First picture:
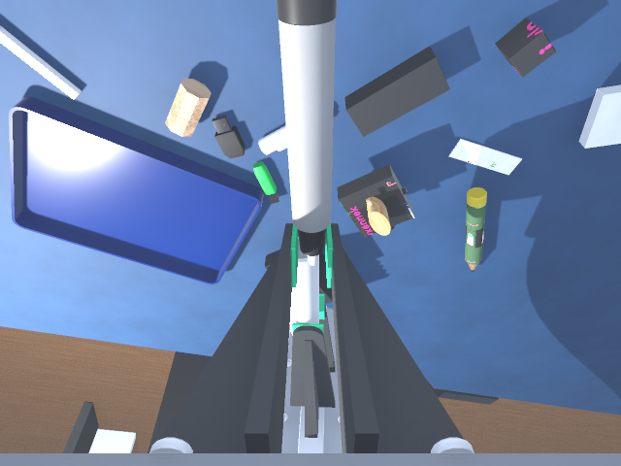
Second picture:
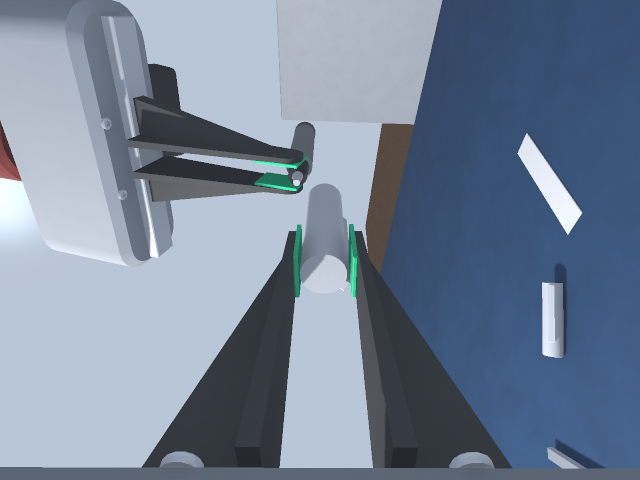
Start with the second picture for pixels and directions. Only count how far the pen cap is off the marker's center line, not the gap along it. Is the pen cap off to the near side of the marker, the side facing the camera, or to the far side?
far
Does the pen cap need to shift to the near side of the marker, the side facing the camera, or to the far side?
near
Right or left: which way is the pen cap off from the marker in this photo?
It's off to the right.
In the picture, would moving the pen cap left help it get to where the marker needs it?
Yes
